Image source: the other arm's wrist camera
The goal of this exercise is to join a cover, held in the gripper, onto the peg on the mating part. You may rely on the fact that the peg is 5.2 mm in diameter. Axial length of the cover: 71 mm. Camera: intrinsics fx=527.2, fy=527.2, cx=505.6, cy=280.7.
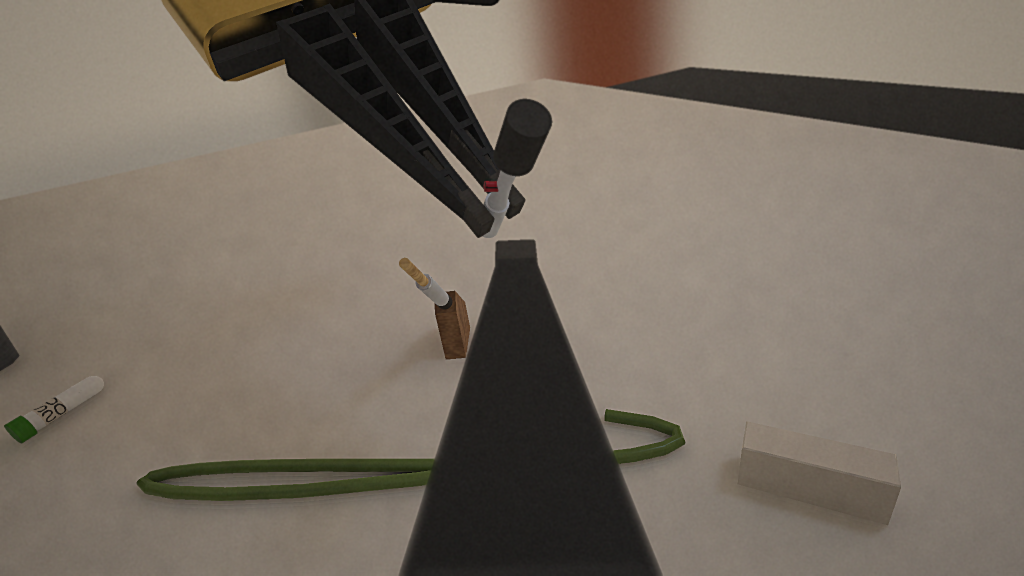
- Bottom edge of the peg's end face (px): x=404, y=268
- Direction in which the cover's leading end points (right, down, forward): [-0.21, 0.38, 0.90]

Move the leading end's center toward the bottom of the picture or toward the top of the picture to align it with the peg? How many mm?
9.3 mm down

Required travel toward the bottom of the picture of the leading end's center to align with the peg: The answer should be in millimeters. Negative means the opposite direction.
9.3
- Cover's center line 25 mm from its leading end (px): x=499, y=197
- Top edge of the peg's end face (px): x=404, y=257
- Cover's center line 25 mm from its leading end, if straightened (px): x=477, y=205
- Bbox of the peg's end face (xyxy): [398, 257, 409, 268]
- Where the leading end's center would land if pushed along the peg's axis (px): x=492, y=240

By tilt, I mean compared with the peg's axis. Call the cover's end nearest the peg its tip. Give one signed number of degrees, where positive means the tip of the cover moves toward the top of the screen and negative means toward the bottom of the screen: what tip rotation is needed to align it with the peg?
8

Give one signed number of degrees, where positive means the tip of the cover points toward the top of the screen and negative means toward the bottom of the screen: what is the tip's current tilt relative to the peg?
-8
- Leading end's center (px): x=487, y=228

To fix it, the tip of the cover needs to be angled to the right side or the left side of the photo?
It needs to be angled to the right side.

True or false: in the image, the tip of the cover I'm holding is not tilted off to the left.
False
